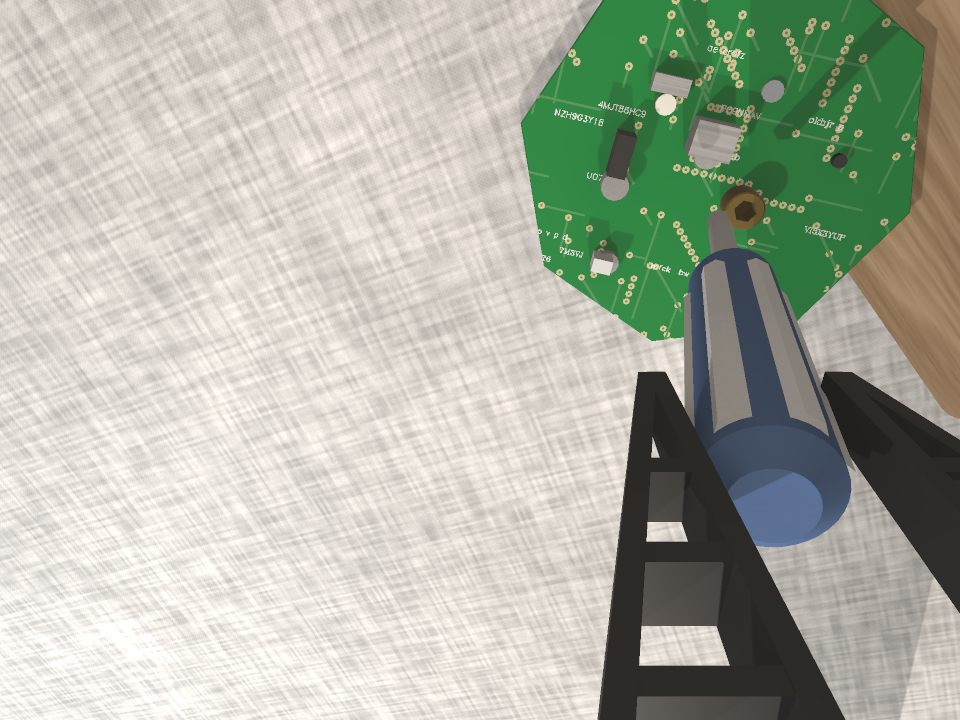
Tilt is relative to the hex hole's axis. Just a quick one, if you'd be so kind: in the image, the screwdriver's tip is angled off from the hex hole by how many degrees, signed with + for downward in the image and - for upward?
+2°

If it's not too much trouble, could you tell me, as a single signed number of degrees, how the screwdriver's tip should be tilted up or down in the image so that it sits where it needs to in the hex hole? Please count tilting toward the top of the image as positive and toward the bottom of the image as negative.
+2°

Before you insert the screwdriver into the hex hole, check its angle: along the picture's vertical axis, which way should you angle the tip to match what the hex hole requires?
Up

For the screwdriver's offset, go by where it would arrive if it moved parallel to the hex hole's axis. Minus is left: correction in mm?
9.0 mm

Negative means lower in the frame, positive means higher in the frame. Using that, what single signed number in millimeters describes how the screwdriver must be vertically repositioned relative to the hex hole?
-0.9 mm

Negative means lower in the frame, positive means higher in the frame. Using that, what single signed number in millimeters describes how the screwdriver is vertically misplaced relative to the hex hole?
+0.9 mm

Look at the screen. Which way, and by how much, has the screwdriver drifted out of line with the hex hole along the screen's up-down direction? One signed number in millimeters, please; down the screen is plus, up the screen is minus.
-0.9 mm

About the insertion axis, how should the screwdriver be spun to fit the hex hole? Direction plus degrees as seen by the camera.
CW 11°

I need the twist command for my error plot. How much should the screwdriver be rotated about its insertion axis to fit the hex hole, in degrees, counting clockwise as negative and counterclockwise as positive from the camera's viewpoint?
-11°

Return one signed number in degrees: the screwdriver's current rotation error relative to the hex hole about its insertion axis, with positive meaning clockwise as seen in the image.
-11

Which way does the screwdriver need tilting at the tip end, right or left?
Left
